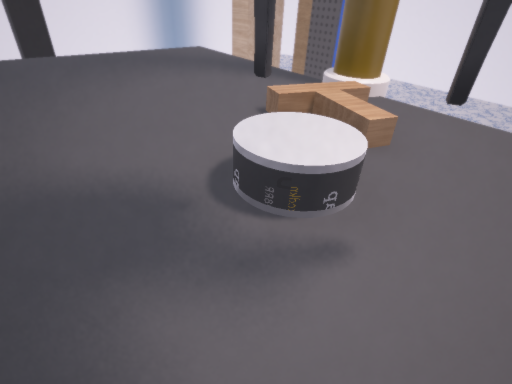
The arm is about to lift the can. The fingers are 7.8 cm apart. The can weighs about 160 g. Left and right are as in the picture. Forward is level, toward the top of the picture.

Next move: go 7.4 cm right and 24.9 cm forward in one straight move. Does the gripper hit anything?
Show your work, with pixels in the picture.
Path of the gripper's tip: (349, 88) to (358, 32)
Height above the table: 7.6 cm to 7.6 cm
Nothing is in the way.
Answer: No.
